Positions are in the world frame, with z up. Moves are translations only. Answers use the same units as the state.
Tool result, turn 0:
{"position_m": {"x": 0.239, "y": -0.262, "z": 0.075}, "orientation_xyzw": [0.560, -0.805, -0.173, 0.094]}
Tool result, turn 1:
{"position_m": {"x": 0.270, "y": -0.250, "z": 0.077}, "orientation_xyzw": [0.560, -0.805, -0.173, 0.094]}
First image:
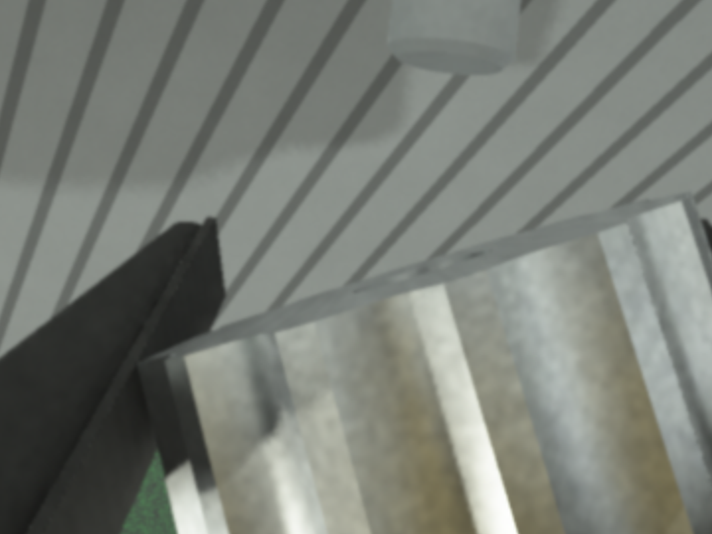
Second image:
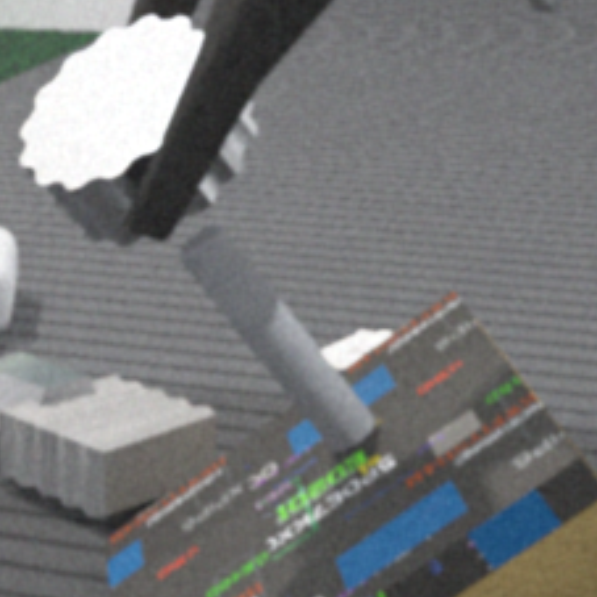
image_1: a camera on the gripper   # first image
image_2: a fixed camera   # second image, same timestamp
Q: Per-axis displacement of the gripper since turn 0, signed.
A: {"x": 0.031, "y": 0.012, "z": 0.002}
